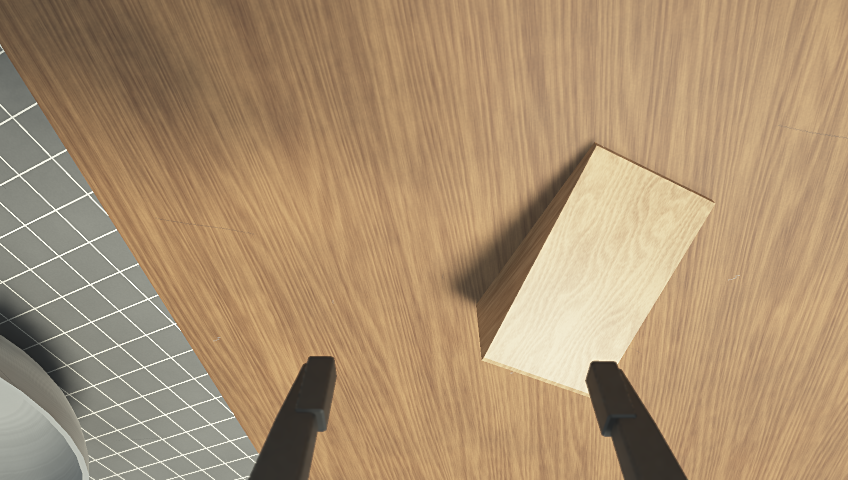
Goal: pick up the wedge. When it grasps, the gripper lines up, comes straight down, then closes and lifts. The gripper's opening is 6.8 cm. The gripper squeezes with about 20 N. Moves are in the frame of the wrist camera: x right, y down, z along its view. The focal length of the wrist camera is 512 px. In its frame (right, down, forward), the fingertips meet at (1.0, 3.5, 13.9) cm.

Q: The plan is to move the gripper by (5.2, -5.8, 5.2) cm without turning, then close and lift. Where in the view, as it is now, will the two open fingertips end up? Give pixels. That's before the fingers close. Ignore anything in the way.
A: (500, 175) and (683, 177)

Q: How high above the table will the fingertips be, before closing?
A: 0.7 cm

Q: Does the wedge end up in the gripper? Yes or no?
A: No

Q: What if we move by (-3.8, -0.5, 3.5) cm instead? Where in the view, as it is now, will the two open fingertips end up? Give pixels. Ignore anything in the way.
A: (242, 325) and (442, 328)

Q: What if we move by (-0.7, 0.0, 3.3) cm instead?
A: (333, 342) and (535, 345)

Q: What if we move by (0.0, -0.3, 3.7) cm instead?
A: (354, 331) and (552, 335)

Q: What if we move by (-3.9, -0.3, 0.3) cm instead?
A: (198, 353) and (444, 357)
